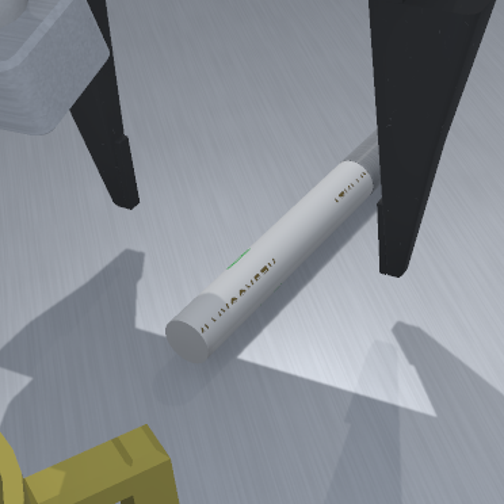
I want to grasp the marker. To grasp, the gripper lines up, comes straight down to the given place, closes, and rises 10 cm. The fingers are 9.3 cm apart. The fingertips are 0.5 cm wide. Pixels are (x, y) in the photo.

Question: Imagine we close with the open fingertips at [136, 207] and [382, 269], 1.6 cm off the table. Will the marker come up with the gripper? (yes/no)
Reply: no
